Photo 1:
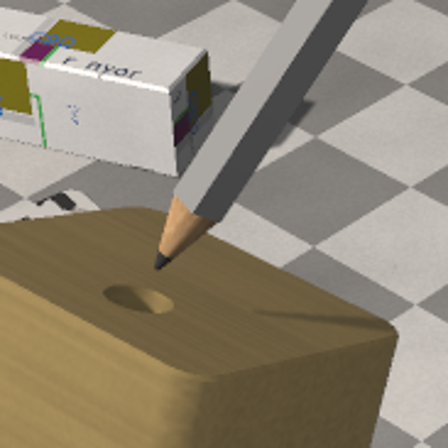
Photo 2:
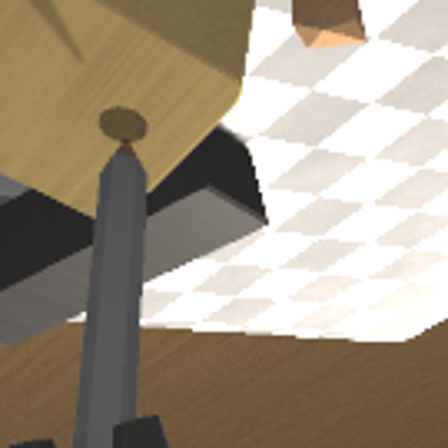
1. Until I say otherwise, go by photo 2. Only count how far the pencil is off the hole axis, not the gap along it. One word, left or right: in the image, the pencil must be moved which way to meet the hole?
left
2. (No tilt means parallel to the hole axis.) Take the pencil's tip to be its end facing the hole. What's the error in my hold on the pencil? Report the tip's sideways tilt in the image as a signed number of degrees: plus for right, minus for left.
-3°
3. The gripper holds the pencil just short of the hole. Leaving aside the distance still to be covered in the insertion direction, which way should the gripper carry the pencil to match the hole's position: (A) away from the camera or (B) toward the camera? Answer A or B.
A
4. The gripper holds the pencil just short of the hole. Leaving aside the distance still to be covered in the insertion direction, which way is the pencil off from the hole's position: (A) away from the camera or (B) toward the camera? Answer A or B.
B
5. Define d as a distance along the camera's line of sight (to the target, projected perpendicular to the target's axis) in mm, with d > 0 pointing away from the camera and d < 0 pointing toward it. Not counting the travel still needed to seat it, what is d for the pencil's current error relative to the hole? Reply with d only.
-1.7
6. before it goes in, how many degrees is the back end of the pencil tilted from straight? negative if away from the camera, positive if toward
+20°
